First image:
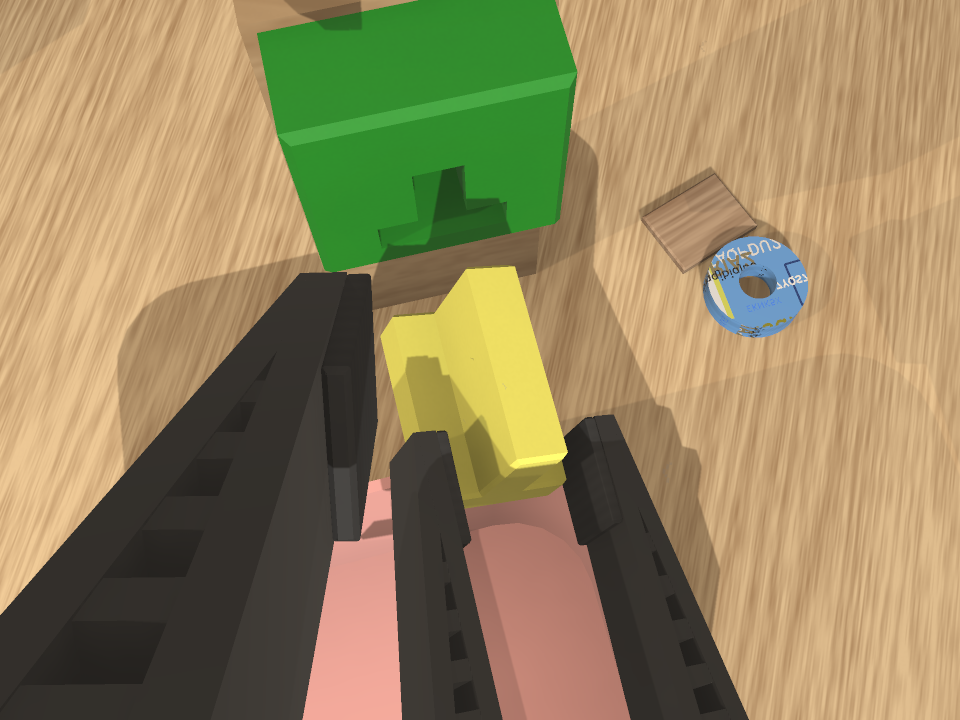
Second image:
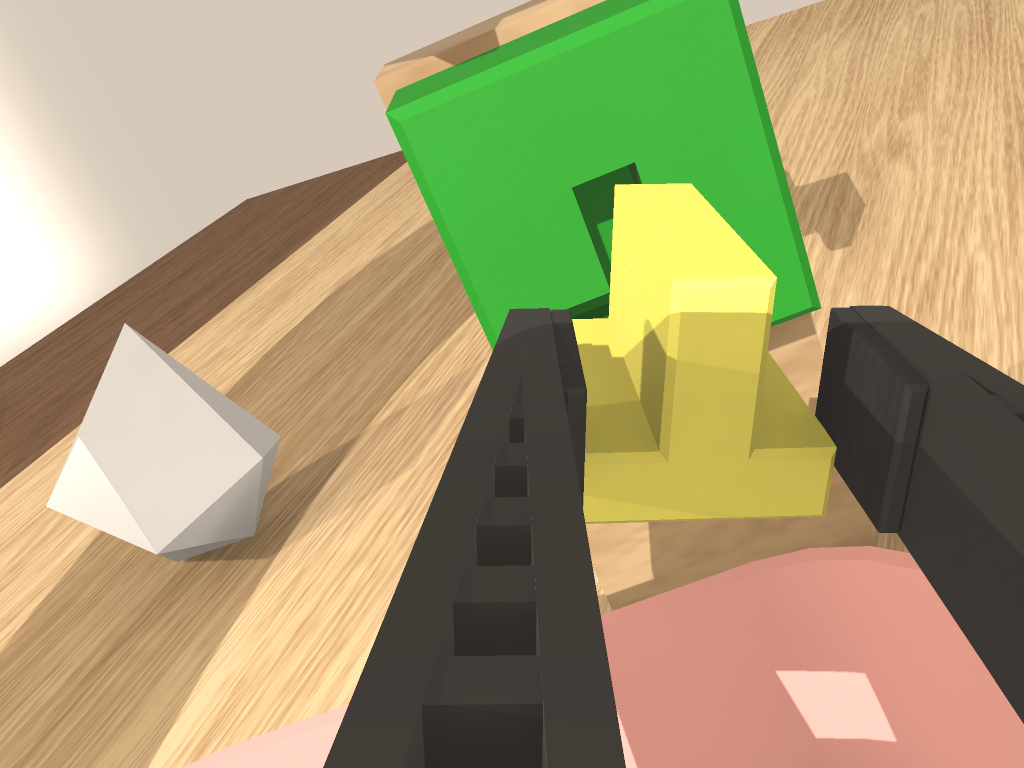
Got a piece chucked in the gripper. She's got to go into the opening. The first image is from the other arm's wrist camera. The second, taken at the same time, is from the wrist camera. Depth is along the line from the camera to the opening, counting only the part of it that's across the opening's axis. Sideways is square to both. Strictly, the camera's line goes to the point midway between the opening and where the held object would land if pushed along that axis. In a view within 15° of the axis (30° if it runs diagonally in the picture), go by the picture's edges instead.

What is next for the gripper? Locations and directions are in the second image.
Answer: Roll the piece 22 degrees anticlockwise, as seen from its back end. Shift the piece 4.2 mm away from the viewer. Then guide it straight in.
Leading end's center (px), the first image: (464, 297)
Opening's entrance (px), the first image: (441, 204)
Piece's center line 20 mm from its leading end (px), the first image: (489, 390)
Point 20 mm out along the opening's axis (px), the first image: (463, 290)
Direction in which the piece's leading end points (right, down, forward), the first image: [-0.24, -0.91, 0.33]
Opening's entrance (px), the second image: (631, 254)
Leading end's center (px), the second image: (645, 281)
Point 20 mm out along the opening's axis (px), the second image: (652, 298)
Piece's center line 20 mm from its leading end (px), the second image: (675, 337)
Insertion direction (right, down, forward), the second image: [-0.04, -0.44, 0.90]
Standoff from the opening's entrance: 23.3 mm
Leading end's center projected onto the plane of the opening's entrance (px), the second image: (621, 232)
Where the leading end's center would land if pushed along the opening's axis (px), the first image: (438, 195)

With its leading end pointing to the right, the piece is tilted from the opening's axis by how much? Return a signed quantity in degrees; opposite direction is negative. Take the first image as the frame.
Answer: -1
